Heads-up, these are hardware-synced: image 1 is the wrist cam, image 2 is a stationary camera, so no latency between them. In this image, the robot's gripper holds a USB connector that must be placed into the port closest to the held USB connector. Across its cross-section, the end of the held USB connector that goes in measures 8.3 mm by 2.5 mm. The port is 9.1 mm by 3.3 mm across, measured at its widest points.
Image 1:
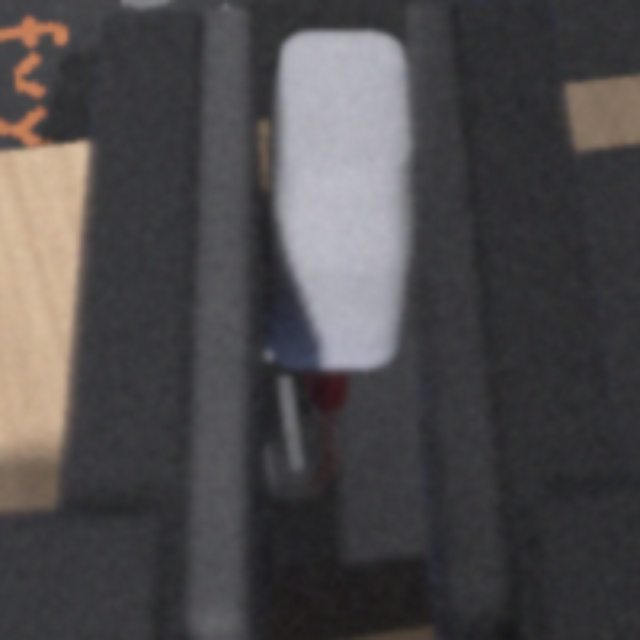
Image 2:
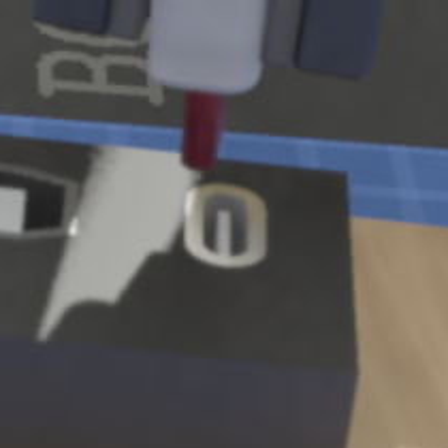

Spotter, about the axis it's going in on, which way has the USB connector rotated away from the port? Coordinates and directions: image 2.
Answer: Clockwise
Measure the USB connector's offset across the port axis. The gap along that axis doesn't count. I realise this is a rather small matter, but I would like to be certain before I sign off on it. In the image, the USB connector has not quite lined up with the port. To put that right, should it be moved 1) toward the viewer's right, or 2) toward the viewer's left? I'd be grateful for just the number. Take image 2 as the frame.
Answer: 1
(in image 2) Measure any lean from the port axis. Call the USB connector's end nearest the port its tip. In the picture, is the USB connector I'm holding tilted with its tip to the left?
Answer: No
